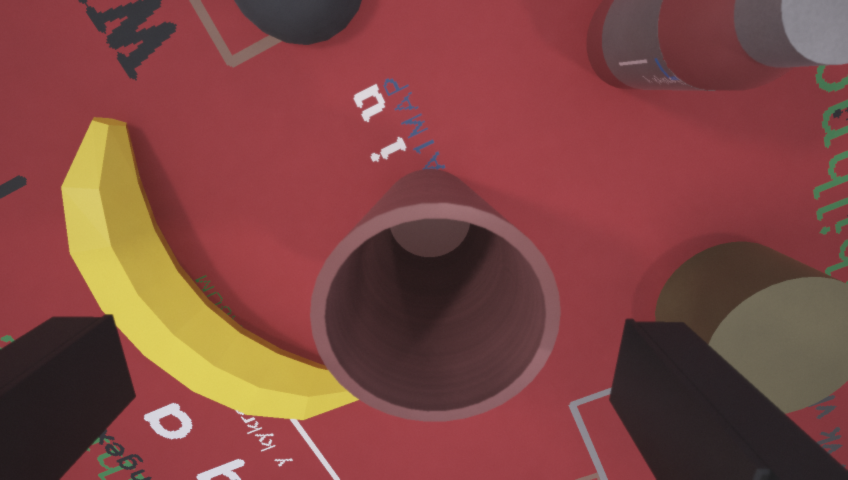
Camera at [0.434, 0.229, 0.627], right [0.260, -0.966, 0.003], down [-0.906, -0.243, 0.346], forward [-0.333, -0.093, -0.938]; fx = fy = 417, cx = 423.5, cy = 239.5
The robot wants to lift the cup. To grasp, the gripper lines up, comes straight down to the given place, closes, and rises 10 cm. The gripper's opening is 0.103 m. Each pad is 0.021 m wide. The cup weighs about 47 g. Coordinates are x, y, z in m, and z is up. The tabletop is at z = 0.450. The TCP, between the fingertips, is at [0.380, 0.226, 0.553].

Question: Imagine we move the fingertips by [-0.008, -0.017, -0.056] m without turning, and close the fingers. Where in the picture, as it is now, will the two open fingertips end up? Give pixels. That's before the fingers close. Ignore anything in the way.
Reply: [284, 287] and [581, 290]

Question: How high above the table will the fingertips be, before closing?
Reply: 0.047 m

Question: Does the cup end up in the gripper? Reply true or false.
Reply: true
